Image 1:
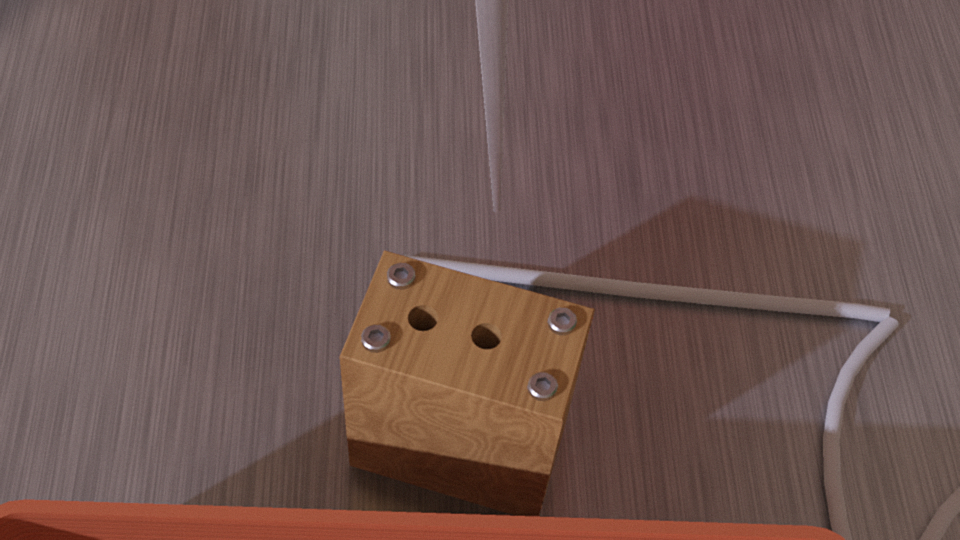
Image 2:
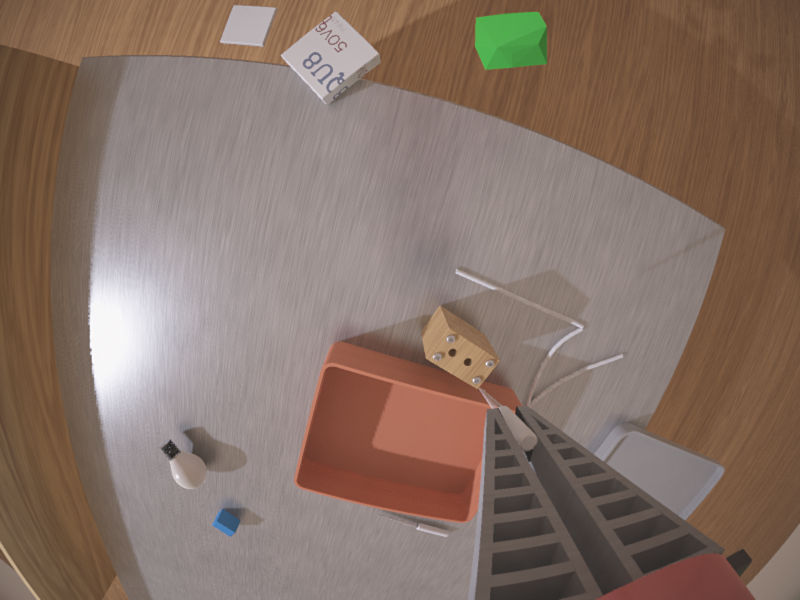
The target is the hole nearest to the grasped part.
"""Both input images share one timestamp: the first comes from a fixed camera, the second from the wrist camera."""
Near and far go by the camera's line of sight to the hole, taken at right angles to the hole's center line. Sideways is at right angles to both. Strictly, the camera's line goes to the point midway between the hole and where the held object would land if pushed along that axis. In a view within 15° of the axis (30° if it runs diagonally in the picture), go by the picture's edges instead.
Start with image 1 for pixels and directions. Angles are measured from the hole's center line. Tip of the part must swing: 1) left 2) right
1
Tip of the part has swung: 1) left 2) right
2
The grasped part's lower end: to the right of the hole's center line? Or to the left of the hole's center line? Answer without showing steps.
Left
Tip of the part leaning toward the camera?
Yes
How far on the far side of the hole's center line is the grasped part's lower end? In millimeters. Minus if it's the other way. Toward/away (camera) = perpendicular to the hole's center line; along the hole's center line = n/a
1.3
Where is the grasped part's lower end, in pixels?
[496, 210]
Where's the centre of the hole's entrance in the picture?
[486, 336]
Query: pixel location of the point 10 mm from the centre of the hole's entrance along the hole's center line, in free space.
[489, 309]
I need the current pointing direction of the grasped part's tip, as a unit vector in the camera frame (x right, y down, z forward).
[0.03, 0.74, 0.67]
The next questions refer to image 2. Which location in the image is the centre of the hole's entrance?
[468, 362]
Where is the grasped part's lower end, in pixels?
[480, 388]
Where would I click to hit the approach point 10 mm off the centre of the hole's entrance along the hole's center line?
[470, 368]
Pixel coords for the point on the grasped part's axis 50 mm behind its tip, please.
[503, 414]
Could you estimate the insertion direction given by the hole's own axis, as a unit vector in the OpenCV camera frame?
[-0.01, -0.27, 0.96]
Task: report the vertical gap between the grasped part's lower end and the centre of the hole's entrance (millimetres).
39.7 mm
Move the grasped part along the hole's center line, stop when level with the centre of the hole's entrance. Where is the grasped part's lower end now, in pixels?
[468, 360]
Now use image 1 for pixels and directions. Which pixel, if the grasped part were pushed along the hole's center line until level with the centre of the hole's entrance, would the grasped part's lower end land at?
[483, 329]
